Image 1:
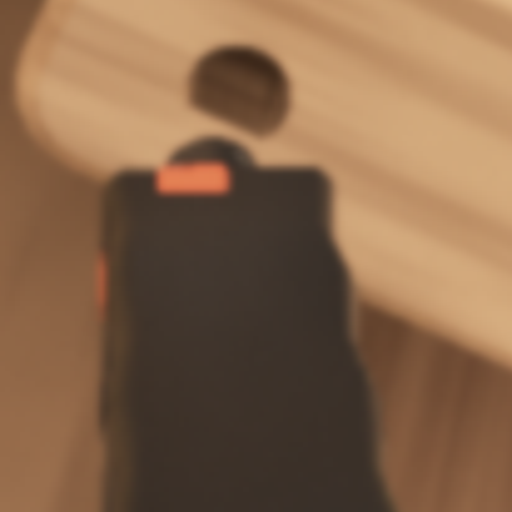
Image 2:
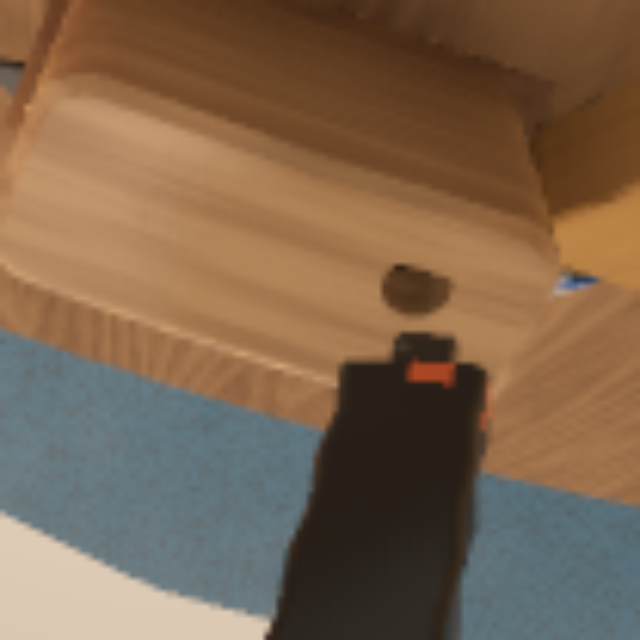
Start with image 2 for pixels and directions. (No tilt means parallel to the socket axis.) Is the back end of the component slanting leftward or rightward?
It slants leftward.

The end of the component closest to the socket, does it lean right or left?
It leans right.

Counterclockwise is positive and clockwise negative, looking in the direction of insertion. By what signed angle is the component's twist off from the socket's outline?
+23°

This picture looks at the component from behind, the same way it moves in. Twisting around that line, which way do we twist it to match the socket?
Clockwise.

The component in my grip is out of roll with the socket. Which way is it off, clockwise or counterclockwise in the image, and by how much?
Counterclockwise, by 23°.
